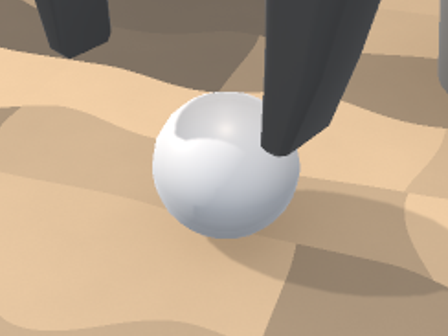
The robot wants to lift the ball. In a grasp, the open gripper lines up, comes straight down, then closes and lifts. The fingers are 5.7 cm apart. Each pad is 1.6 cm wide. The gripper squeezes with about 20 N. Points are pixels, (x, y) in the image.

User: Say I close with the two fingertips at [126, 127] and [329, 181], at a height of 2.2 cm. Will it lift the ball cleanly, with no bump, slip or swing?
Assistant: Yes.
